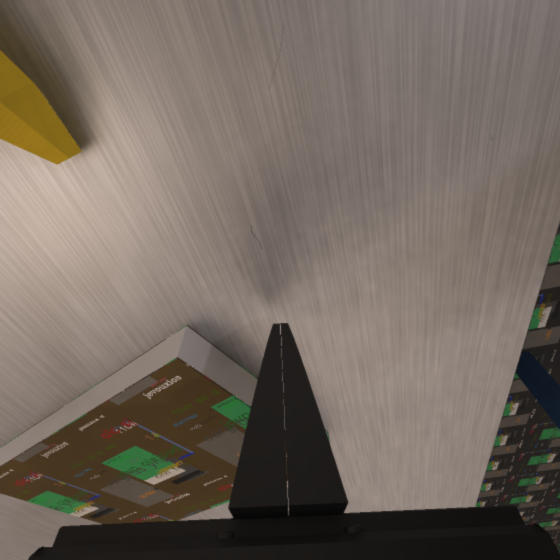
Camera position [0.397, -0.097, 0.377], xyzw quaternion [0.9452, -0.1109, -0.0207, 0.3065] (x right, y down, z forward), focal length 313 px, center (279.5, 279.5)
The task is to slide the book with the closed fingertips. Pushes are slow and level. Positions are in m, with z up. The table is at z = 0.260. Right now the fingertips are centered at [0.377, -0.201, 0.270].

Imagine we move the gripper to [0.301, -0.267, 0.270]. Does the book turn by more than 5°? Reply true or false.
false

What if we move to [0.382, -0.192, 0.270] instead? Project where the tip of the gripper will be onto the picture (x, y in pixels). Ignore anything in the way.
[287, 312]

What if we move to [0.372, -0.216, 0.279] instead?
[278, 365]
